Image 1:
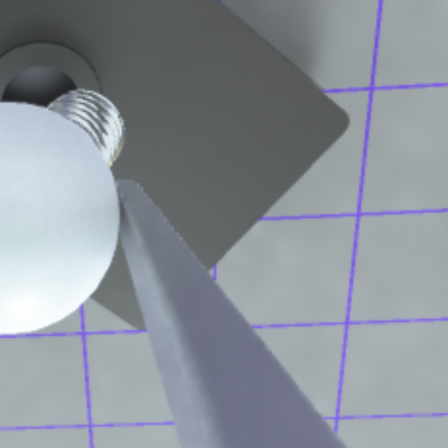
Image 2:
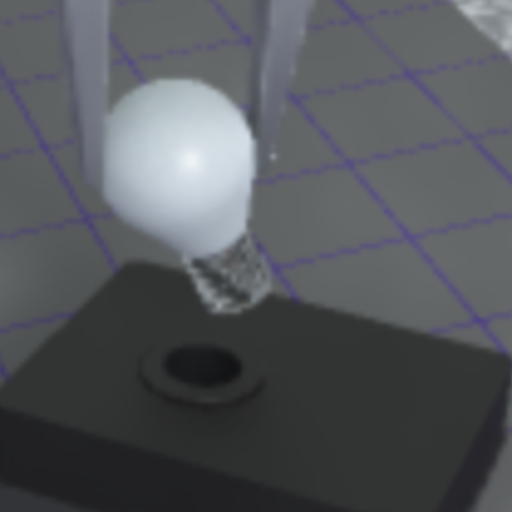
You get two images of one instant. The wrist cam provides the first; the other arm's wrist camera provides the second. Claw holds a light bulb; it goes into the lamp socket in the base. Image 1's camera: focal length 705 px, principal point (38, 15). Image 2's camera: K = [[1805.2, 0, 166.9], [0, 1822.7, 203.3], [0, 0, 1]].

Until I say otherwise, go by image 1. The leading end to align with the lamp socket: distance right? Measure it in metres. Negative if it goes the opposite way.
-0.0061
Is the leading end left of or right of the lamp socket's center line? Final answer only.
right
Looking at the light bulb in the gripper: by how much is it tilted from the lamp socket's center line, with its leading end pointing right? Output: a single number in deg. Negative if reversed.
25.1
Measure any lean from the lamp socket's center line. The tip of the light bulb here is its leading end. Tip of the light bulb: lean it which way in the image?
Left
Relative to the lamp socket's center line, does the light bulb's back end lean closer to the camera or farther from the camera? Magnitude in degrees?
8.0° closer
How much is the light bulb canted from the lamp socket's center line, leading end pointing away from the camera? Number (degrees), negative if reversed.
8.0
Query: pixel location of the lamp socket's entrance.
(41, 104)
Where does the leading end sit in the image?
(87, 126)
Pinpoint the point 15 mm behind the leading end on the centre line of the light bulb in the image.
(48, 169)
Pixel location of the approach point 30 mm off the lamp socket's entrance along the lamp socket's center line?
(57, 201)
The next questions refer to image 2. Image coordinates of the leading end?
(239, 291)
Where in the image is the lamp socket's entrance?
(202, 365)
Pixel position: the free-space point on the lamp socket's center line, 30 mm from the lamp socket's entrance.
(213, 197)
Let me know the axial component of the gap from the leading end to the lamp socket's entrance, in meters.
0.0121
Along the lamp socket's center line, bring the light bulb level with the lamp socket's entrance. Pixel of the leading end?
(235, 357)
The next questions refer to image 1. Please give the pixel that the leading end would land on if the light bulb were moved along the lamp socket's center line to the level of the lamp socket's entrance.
(77, 95)
